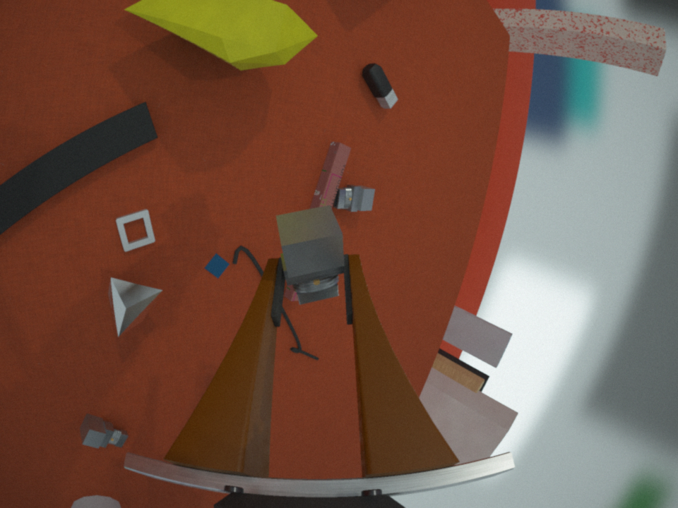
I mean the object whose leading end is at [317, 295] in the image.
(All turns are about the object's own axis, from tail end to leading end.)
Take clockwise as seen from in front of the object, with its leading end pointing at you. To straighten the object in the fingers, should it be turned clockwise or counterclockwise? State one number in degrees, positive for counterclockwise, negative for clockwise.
13

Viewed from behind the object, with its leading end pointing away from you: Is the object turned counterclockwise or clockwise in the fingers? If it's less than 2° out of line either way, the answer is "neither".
Counterclockwise
